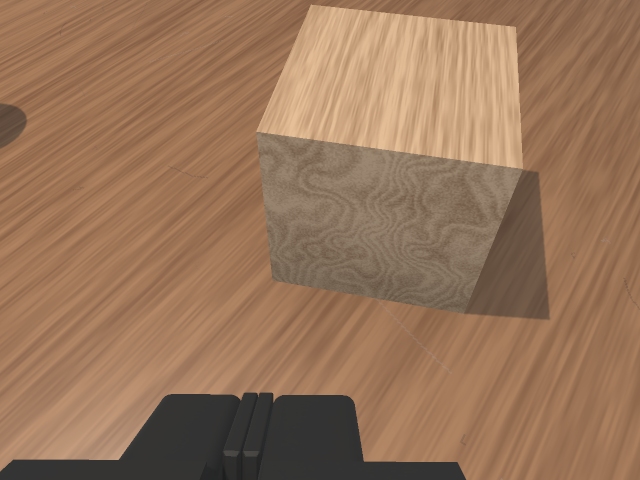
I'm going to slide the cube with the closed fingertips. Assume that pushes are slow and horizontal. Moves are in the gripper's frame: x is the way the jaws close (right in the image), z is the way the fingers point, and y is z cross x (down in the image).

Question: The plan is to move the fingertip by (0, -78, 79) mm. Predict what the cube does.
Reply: It slides, and turns clockwise by about 40° (seen from above).

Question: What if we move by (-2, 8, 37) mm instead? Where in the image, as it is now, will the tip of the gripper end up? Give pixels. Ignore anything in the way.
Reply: (266, 410)

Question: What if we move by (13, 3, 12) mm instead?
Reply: (334, 439)
